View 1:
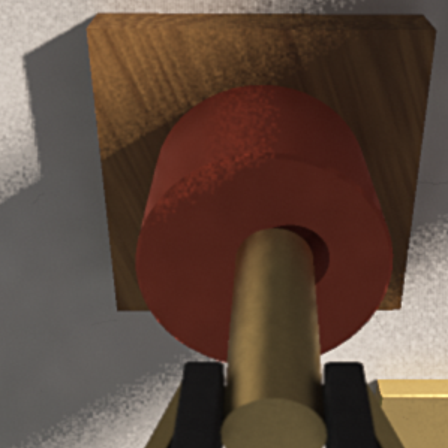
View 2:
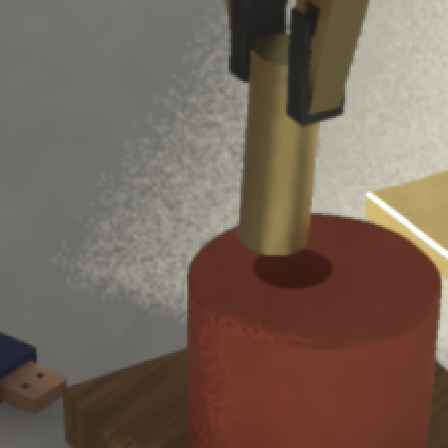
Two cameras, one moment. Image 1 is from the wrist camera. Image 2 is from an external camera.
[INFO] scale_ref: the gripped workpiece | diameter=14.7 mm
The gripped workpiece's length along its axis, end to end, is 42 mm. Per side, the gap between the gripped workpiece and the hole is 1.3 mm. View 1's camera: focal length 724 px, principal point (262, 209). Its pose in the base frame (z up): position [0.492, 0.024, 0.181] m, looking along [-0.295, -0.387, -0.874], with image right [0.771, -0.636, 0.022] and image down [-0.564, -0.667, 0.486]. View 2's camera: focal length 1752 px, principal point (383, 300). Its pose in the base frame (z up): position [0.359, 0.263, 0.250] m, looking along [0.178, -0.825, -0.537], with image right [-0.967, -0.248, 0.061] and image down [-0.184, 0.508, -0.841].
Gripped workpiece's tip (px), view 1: (274, 261)
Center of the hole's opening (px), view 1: (288, 260)
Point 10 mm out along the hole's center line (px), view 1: (291, 288)
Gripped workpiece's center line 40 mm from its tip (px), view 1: (273, 422)
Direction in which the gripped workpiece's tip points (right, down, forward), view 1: [0.02, -0.51, 0.86]
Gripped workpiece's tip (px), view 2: (272, 236)
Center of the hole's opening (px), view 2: (292, 267)
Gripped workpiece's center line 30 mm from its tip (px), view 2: (284, 106)
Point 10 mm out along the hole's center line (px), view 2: (293, 227)
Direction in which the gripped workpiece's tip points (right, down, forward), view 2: [-0.11, 0.83, 0.54]
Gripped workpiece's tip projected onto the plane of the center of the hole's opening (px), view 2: (271, 284)
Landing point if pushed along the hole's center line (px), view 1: (272, 229)
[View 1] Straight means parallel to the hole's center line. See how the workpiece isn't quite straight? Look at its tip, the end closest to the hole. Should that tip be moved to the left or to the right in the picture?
Left
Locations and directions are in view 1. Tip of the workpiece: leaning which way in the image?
Right
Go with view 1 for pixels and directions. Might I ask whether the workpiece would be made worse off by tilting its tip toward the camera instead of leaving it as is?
Yes
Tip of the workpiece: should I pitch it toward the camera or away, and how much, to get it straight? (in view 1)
Away, 2°
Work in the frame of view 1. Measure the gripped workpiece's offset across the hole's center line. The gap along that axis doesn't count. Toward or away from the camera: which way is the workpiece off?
Toward the camera
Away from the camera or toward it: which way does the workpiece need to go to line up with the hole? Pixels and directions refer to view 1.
away
